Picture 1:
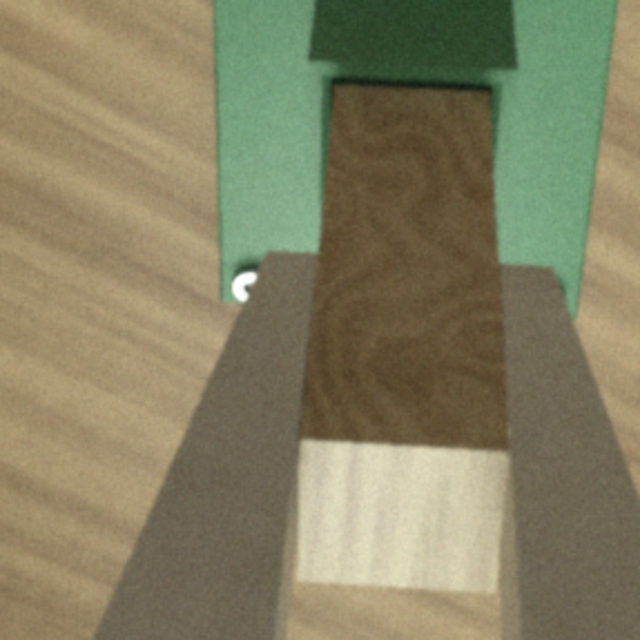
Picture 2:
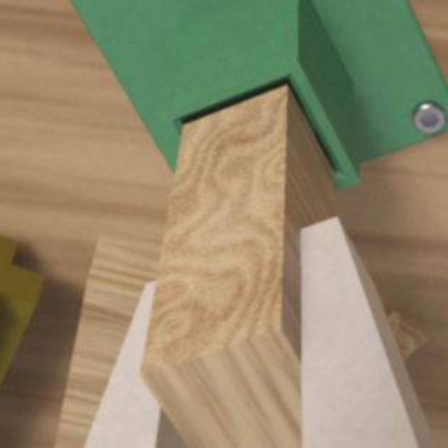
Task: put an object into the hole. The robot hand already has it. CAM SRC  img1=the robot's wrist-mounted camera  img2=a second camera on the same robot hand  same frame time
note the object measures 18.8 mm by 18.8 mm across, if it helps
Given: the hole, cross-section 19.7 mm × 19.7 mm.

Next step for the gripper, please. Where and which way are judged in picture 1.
It's lined up and straight, so push it straight in.
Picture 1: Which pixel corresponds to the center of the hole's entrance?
(408,151)
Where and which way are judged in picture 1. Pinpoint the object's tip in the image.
(408,151)
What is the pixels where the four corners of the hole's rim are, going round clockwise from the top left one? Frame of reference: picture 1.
(330,81), (493,88), (482,218), (327,210)
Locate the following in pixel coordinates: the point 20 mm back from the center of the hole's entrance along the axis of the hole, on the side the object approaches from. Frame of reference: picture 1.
(405,255)
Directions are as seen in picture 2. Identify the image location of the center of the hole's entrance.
(259,149)
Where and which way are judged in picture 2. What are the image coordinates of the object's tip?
(259,150)
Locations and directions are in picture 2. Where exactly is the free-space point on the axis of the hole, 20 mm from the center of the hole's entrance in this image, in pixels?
(254,220)
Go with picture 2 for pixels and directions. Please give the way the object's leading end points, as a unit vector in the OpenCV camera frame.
[0.09, -0.48, 0.87]
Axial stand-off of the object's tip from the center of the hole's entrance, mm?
0.2 mm
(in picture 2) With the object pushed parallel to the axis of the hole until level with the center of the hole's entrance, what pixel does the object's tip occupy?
(259,149)
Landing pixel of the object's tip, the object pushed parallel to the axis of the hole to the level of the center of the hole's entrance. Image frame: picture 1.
(408,150)
